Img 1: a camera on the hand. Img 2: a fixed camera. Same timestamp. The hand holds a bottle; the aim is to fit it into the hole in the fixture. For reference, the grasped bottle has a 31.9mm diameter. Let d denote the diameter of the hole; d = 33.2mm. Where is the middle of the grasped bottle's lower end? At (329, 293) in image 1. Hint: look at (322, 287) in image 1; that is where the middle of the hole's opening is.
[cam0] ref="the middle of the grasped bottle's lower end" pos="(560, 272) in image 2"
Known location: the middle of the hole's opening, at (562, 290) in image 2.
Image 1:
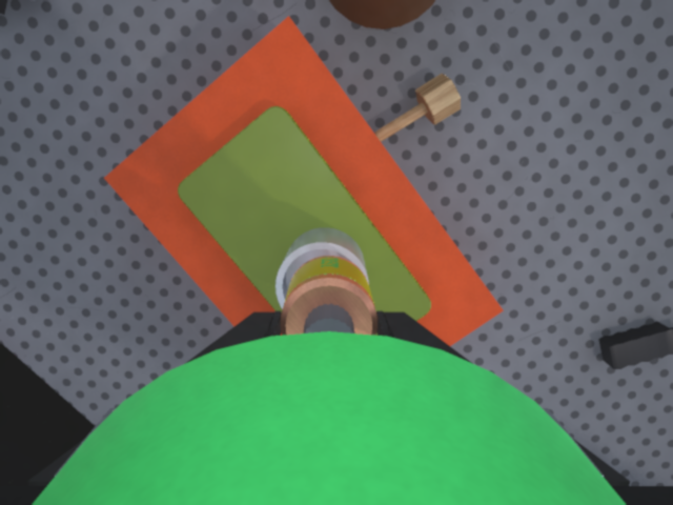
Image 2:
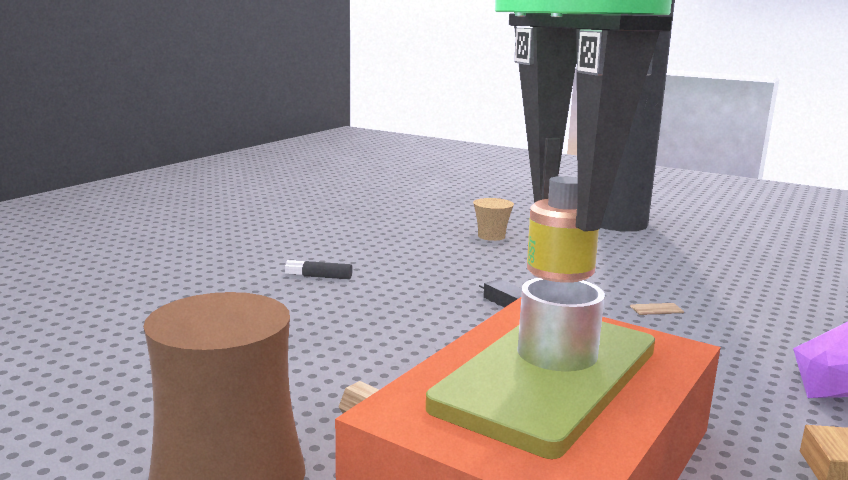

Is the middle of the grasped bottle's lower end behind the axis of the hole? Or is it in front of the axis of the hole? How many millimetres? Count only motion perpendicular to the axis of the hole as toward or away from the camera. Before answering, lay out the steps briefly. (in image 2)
Image 2: leading end at (560, 272), hole at (562, 290)
Image 1: leading end at (329, 293), hole at (322, 287)
Let g be the gap along the axis, d the offset away from image 2's camera, and s the offset to the right in image 2
s ≈ -2.0 mm
In image 2 it looks 8.5 mm out along the axis: 0.93 g + 0.36 d = 8.5
In image 1 it looks 2.9 mm across the axis (right is positive): 0.92 d - 0.39 s = 2.9
Solving: g = 8.2 mm, d = 2.3 mm
So: Behind, 2.3 mm
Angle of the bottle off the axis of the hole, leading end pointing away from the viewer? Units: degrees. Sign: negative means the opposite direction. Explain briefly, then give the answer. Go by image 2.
If it were straight, the bottle would be seen about 70° from end-on
It's seen about 71° from end-on
Its back end leans 71 - 70 = 1° away from the viewer, so its leading end points toward the viewer
So: -1
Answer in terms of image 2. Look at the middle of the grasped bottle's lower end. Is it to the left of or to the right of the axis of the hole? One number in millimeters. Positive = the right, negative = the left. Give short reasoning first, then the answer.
Leading end at (560, 272), hole at (562, 290)
Gap along the axis ≈ 8.3 mm
Pushed straight in, it lands at (558, 288)
Its miss has a component of 4.3 px to the left
Scale that way ≈ 2.13 px/mm
Offset = 4.3 / 2.13 = 2.0 mm
So: -2.0
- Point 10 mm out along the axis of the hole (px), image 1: (321, 296)
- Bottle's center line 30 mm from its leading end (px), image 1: (329, 323)
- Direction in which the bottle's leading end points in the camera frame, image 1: [0.00, -0.23, 0.97]
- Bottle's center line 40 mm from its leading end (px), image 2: (566, 190)
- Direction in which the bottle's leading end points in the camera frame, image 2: [-0.02, 0.96, 0.29]
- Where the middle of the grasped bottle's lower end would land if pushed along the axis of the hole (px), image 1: (329, 286)
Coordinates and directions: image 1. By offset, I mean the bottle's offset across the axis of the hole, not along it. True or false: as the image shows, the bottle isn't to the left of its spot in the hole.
True
